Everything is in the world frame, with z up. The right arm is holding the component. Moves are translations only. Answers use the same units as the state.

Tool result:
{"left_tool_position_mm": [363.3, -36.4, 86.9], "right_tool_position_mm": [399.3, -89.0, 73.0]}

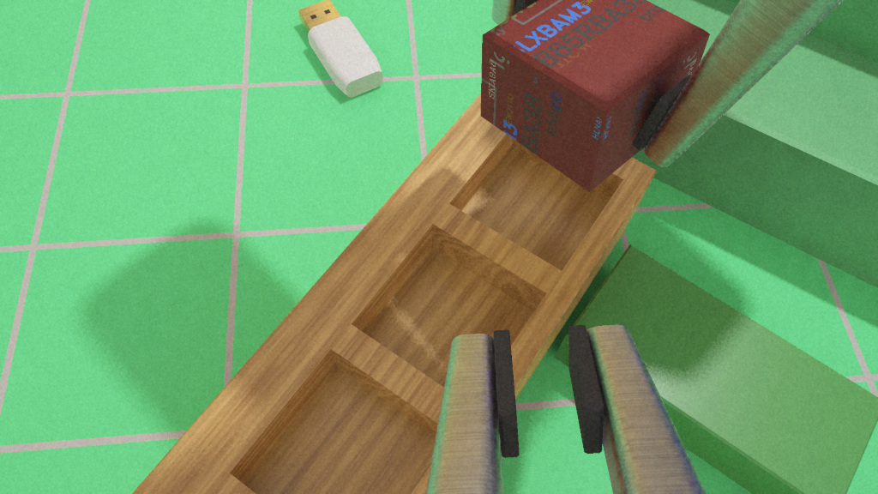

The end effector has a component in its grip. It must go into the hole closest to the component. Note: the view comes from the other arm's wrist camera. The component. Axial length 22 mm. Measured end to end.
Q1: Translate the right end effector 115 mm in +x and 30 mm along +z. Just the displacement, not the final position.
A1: [115.0, 0.0, 30.0]
